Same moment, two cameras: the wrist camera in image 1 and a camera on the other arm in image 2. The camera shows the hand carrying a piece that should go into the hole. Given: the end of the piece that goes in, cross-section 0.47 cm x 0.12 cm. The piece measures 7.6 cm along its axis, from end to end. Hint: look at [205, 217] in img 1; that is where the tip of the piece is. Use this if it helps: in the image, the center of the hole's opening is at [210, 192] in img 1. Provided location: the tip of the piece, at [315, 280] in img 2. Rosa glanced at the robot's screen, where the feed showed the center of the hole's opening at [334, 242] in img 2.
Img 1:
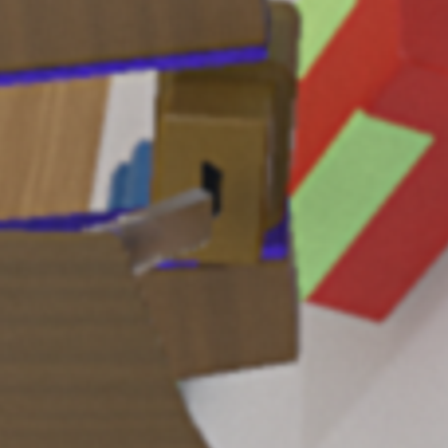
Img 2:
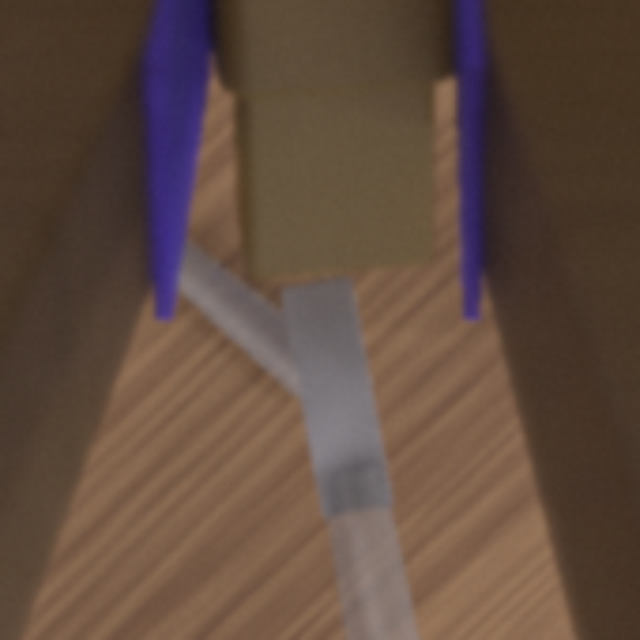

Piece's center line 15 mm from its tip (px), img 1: [132, 246]
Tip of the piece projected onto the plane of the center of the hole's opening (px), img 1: [207, 207]
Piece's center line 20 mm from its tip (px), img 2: [369, 571]
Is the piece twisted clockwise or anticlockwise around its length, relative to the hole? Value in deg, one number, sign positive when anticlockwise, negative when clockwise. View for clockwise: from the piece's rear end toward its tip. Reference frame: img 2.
+6
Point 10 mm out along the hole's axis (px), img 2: [336, 373]
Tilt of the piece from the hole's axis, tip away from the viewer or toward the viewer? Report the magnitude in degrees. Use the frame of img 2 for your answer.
Away, 17 degrees
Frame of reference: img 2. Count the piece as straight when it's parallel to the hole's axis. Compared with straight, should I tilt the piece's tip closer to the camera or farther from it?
Closer to the camera.
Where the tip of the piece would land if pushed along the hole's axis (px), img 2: [315, 245]
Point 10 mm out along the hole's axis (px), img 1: [202, 230]
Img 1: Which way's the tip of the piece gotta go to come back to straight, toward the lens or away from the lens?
Toward
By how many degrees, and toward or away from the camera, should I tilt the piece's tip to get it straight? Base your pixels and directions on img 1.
5 degrees, toward the camera.
